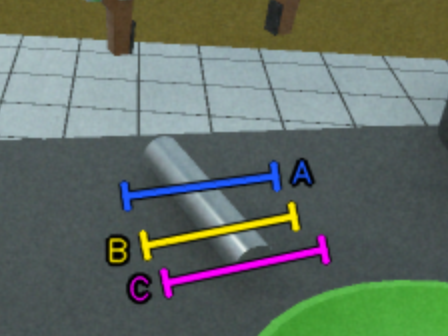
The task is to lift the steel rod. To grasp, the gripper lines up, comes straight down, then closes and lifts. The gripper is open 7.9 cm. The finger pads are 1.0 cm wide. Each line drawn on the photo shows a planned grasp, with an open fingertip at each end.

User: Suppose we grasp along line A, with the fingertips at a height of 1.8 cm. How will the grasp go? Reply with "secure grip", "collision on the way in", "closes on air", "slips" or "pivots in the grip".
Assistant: slips
